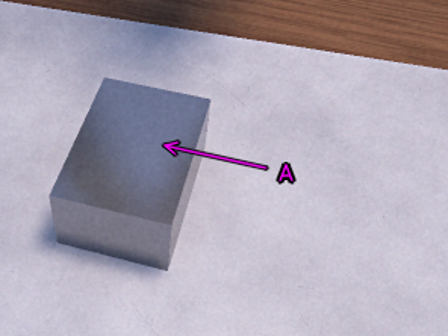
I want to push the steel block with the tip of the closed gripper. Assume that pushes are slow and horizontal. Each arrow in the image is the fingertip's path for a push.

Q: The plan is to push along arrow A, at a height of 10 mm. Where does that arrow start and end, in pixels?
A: From [266, 168] to [164, 145]

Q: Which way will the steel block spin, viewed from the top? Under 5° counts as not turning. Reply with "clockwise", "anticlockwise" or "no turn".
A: anticlockwise
